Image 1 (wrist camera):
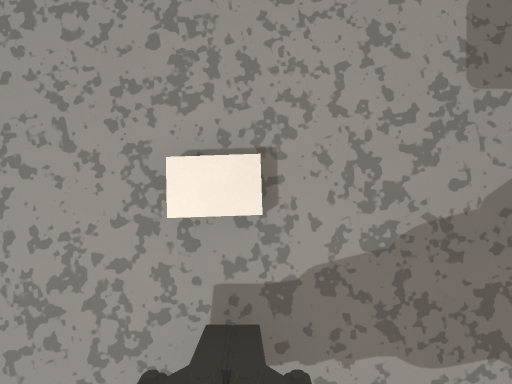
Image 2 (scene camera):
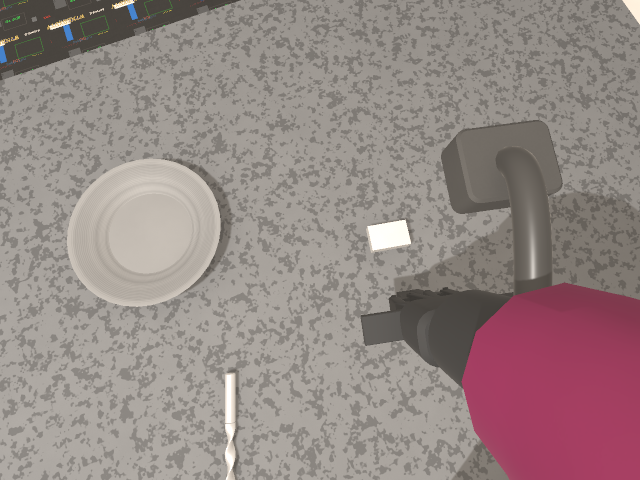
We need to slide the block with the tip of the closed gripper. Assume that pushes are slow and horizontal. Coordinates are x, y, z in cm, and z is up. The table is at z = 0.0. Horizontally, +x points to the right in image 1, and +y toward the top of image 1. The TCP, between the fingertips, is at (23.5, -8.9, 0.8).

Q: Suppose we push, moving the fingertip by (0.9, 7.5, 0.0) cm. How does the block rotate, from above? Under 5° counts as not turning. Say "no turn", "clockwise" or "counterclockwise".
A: counterclockwise

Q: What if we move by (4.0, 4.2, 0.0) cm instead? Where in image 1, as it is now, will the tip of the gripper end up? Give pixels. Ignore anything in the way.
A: (334, 241)
